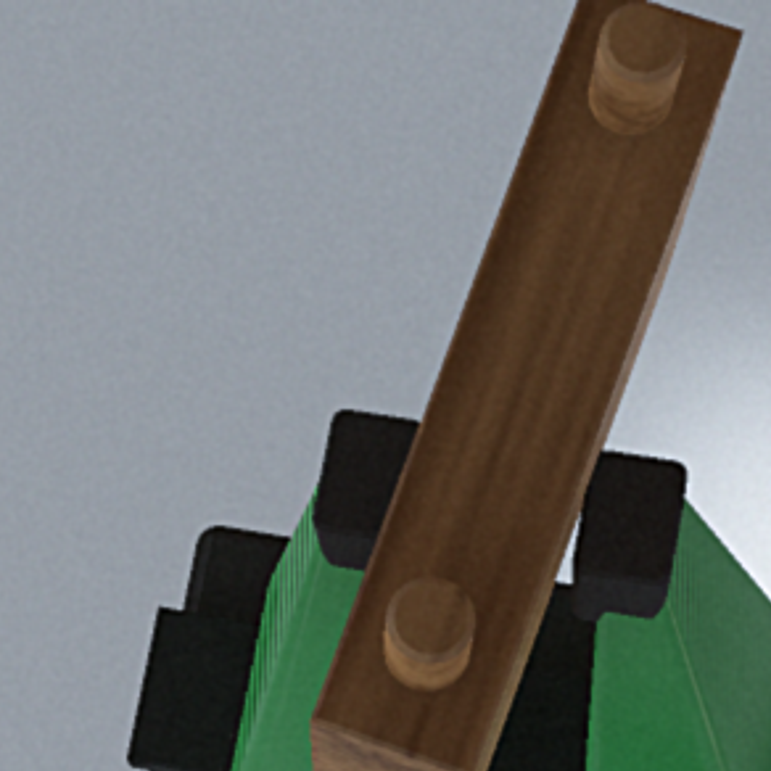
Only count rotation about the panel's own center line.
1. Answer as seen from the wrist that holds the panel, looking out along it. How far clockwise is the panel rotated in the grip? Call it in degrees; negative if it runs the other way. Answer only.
-9
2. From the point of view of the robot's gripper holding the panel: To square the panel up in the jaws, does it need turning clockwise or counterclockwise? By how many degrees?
9° clockwise
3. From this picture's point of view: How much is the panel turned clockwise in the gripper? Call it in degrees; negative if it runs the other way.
9
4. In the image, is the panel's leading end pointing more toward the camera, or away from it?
toward
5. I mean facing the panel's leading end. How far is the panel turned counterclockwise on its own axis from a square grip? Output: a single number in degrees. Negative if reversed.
-9
